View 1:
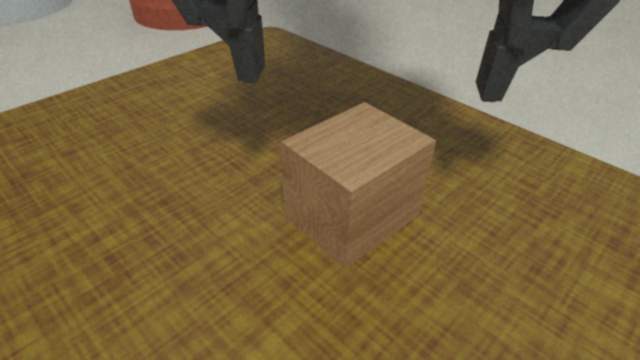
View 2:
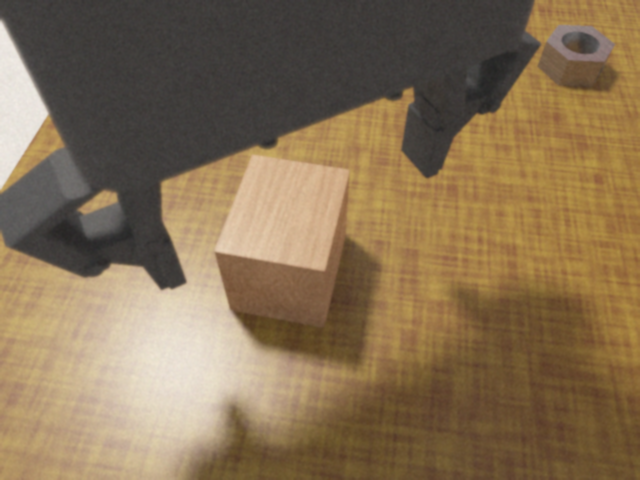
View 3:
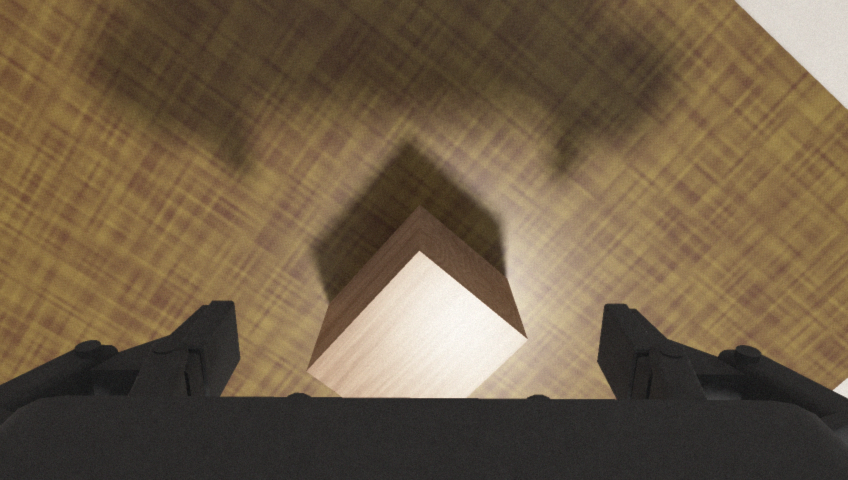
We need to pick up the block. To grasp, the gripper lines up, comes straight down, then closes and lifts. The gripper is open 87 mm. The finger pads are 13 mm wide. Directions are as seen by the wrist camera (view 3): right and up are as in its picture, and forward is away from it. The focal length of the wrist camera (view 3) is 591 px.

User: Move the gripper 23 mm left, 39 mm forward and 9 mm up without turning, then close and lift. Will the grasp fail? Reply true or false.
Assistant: true

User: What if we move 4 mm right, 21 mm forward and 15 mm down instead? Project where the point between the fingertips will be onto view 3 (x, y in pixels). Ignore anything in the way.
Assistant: (432, 374)

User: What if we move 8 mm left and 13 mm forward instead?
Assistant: (389, 324)

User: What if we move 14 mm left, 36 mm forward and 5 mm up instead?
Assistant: (375, 296)

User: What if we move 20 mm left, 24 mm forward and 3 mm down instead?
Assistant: (350, 329)

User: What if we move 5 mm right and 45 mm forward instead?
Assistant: (437, 309)
